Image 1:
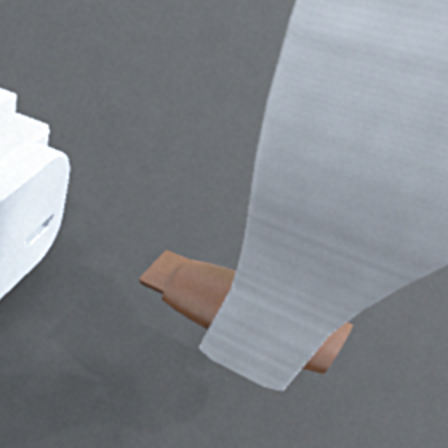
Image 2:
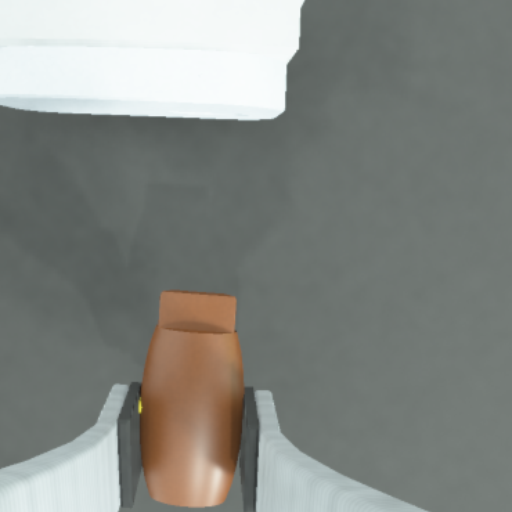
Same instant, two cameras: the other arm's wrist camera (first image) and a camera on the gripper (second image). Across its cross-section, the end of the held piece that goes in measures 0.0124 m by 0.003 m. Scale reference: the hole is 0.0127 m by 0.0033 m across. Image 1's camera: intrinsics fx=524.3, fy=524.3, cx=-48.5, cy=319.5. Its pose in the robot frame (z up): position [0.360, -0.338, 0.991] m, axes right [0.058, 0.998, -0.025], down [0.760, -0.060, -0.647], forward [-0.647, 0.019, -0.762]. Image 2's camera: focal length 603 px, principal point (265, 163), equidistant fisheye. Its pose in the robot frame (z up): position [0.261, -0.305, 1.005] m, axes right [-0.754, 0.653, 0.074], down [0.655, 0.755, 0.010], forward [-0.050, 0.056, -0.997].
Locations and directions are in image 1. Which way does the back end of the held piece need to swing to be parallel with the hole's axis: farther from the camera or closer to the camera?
Farther
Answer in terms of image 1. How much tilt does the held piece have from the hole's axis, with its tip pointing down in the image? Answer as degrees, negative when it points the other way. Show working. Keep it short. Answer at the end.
Tip at (151, 268)
30 mm back along its center line: (295, 330)
If it were straight, that would be at (292, 334)
The difference has a component of 4.8 px up in the image
At about 5.32 px/mm, that's 4.8 / 5.32 = 0.9 mm
Its back end leans asin(0.9 / 30) = 2° that way, so its tip points down in the image
Final answer: 2
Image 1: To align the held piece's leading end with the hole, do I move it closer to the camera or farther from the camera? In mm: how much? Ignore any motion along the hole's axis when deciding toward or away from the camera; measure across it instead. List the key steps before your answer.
Image 1: tip at (151, 268), hole at (38, 231)
Image 2: tip at (198, 293), hole at (208, 113)
Let g be the gap along the axis, d the offset away from image 1's camera, and s the offset downward in image 1
s ≈ -3.5 mm
In image 1 it looks 26.0 mm out along the axis: 0.93 g + 0.37 d + 0.01 s = 26.0
In image 2 it looks -0.5 mm across the axis (right is positive): 0.75 d - 0.66 s = -0.5
Solving: g = 29.5 mm, d = -3.7 mm
Final answer: Farther, 3.7 mm
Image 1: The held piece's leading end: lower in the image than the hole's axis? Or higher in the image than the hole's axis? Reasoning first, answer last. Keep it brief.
Tip at (151, 268), hole at (38, 231)
Gap along the axis ≈ 29.6 mm
Pushed straight in, it lands at (40, 216)
Its miss has a component of 14.3 px up in the image
Scale that way ≈ 4.1 px/mm
Offset = 14.3 / 4.1 = 3.5 mm
Final answer: Higher
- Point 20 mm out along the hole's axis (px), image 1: (109, 265)
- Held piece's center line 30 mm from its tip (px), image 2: (189, 460)
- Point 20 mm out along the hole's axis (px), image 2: (203, 231)
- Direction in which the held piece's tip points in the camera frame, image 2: [0.07, -0.99, 0.07]
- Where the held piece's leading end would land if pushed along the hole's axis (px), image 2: (205, 111)
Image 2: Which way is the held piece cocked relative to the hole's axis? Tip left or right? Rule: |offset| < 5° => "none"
none
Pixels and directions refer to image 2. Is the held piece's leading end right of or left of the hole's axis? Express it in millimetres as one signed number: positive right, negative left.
-0.5
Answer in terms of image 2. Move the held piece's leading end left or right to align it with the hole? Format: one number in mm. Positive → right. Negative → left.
0.5
